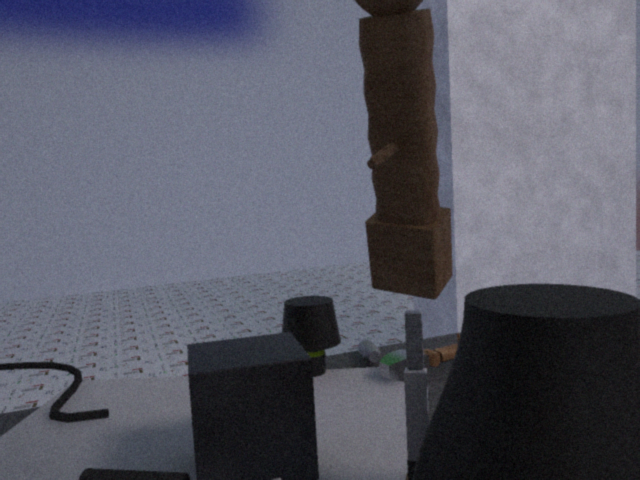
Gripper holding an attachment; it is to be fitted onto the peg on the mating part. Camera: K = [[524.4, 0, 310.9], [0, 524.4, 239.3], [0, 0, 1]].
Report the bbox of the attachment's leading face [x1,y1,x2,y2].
[370, 265, 453, 301]

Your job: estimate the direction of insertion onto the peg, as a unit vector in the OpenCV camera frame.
[0.06, 0.99, 0.09]

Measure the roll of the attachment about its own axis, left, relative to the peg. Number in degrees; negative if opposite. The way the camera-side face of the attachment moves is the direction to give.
18

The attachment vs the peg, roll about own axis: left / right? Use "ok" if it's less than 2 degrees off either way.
left

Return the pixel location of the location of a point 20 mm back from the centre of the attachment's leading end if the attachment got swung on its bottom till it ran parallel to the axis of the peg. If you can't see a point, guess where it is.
(408, 175)

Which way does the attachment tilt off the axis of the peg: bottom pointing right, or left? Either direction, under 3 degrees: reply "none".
none

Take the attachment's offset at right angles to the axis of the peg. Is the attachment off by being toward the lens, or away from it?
Toward the lens, 94.5 mm.

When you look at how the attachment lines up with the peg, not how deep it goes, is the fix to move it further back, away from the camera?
Yes

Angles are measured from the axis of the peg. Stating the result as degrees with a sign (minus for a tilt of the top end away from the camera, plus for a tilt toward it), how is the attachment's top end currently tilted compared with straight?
+20°

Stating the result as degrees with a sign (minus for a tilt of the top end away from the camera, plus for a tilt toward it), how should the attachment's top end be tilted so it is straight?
-20°

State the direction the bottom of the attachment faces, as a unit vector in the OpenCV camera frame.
[0.14, 0.90, 0.42]

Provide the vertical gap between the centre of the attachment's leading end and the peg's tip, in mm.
27.8

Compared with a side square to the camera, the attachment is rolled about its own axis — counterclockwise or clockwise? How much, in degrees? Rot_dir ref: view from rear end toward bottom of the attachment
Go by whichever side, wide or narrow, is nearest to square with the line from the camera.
24 degrees clockwise

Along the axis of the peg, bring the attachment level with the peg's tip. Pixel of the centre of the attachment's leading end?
(418, 423)

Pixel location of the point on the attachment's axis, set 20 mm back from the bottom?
(405, 182)

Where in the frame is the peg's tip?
(413, 310)

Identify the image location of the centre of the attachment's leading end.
(412, 282)
